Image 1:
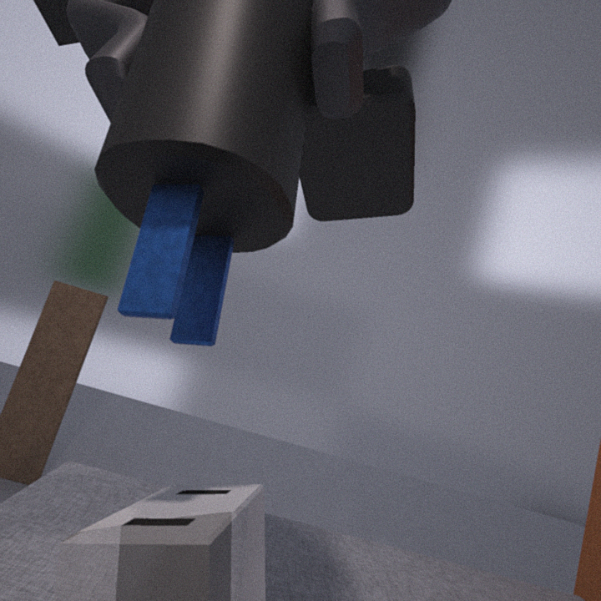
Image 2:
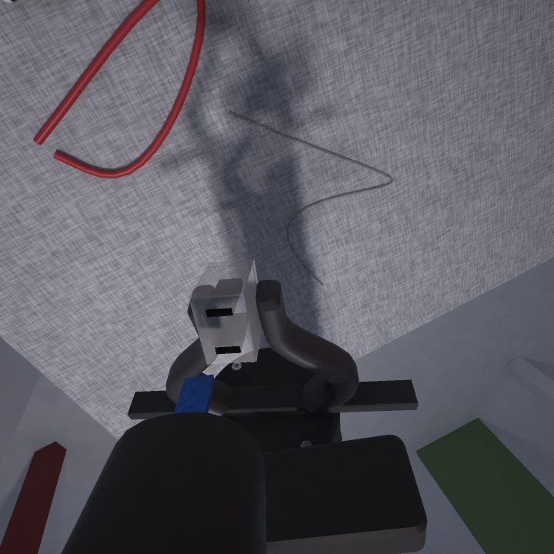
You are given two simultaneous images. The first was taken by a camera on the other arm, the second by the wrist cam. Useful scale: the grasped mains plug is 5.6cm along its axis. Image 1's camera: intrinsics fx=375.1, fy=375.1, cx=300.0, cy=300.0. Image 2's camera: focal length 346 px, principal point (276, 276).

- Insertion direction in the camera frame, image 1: [0.04, 0.97, -0.25]
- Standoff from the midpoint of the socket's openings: 20.9 mm
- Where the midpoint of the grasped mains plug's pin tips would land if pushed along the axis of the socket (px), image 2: (223, 344)
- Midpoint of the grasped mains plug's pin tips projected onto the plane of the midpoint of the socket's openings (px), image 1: (162, 515)
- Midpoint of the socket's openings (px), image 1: (184, 505)
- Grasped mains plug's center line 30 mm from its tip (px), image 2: (175, 538)
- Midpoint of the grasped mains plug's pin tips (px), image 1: (171, 332)
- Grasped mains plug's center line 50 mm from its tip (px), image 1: (235, 51)
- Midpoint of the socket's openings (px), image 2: (223, 331)
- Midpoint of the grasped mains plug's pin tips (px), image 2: (205, 401)
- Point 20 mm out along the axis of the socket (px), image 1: (190, 343)
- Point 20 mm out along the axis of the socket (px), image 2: (205, 384)
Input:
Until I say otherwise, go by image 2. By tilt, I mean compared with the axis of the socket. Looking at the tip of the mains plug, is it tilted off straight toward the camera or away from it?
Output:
Away
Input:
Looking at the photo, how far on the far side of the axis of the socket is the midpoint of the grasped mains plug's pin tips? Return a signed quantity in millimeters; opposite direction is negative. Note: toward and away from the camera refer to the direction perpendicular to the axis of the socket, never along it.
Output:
4.1
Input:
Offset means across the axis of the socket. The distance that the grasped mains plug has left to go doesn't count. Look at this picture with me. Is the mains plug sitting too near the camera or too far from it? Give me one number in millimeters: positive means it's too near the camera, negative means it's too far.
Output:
-4.1 mm
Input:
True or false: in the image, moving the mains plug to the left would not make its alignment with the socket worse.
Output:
True
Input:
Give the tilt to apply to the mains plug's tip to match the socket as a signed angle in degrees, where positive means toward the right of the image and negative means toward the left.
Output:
+4°
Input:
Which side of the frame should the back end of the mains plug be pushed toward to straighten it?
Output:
Left
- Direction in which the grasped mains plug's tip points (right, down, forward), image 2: [-0.05, -0.34, 0.94]
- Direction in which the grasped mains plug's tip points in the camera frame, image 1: [-0.10, 0.94, -0.34]
